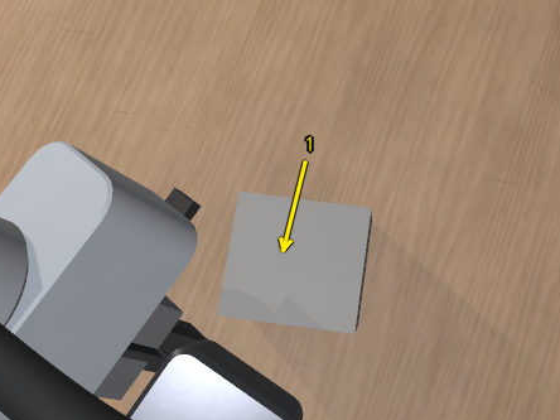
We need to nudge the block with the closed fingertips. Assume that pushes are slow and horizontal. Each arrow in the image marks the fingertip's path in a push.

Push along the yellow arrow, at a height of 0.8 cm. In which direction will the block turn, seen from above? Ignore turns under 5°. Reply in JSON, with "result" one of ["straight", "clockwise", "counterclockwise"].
{"result": "counterclockwise"}

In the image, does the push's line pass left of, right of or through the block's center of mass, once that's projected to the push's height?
Left of it

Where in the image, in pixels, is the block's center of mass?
[302, 263]

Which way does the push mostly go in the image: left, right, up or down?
down

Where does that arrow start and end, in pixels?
From [305, 162] to [283, 249]
